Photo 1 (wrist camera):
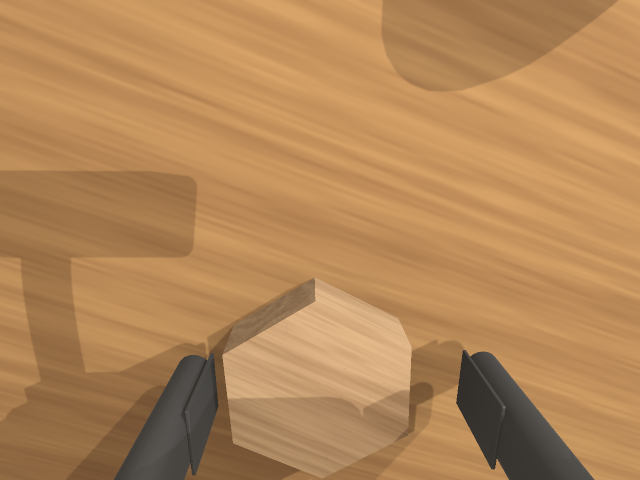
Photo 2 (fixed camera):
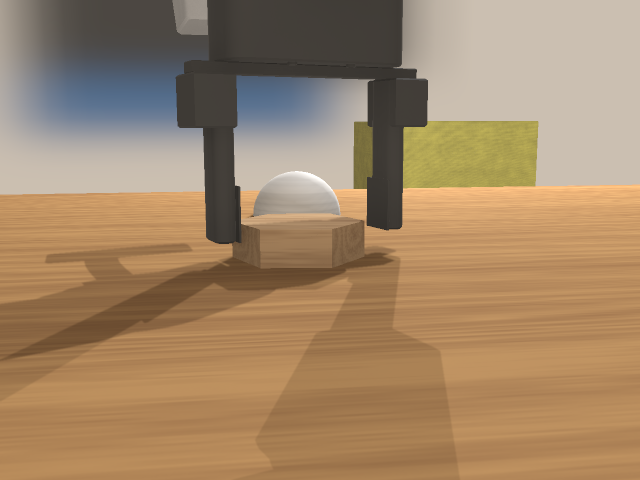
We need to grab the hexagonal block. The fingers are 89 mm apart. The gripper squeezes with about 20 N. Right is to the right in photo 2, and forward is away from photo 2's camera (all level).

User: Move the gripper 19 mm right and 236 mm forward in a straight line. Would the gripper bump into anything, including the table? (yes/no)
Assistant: yes
